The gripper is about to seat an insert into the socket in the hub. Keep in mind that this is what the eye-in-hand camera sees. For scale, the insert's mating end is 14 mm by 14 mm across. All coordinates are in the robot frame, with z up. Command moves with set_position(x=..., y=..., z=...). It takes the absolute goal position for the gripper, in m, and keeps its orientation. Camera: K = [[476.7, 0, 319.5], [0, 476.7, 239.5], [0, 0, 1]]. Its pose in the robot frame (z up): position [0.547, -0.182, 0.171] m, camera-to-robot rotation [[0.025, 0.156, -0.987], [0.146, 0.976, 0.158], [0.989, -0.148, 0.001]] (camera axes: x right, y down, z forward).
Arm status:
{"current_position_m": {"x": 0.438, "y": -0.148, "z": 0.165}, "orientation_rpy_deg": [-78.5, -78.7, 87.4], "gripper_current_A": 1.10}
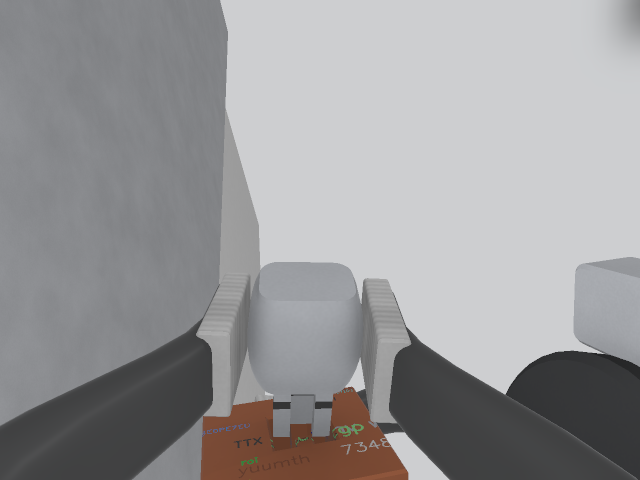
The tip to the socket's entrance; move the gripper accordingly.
set_position(x=0.439, y=-0.145, z=0.165)
